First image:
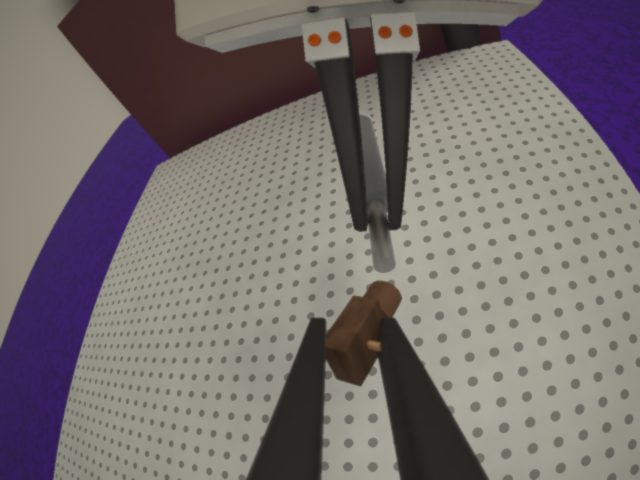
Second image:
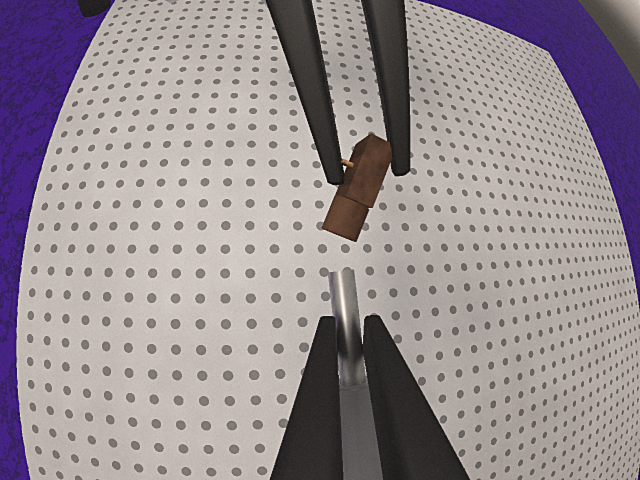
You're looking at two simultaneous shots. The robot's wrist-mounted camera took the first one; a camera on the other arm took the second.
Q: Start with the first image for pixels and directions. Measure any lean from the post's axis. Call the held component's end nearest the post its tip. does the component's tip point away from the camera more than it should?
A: yes

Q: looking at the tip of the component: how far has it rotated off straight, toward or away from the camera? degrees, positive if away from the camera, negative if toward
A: +10°

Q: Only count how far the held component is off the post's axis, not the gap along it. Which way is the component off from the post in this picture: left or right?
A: left

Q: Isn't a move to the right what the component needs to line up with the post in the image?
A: Yes

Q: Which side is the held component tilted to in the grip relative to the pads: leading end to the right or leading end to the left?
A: Right

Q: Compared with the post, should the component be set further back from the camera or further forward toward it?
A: Further forward

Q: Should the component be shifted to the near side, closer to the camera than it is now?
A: Yes

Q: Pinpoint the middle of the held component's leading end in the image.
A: [385, 293]

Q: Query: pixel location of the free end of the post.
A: [384, 265]

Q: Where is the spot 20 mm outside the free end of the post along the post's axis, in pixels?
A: [389, 306]

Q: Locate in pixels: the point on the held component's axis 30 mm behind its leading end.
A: [348, 353]

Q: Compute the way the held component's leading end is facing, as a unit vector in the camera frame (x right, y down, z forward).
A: [0.52, -0.56, 0.65]

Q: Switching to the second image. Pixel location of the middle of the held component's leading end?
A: [338, 235]

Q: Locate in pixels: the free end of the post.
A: [340, 271]

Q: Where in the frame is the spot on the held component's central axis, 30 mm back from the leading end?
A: [369, 158]

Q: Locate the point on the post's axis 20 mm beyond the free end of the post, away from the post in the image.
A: [334, 214]

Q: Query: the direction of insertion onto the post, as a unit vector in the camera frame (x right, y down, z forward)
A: [0.11, 0.99, -0.12]

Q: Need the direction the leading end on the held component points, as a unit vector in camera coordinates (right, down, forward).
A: [-0.38, 0.93, 0.01]

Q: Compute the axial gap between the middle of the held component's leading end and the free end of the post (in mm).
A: 12.6 mm

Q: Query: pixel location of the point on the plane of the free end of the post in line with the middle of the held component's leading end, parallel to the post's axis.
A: [343, 271]

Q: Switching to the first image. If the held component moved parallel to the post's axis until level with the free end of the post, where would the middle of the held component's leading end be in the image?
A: [382, 268]

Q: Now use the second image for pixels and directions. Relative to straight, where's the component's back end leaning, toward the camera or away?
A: It's leaning toward the camera.

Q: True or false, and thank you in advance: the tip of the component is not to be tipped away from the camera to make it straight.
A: True

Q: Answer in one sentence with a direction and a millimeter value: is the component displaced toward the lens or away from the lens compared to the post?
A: It is displaced 1.9 mm away from the lens.

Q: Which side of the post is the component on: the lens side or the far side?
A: the far side
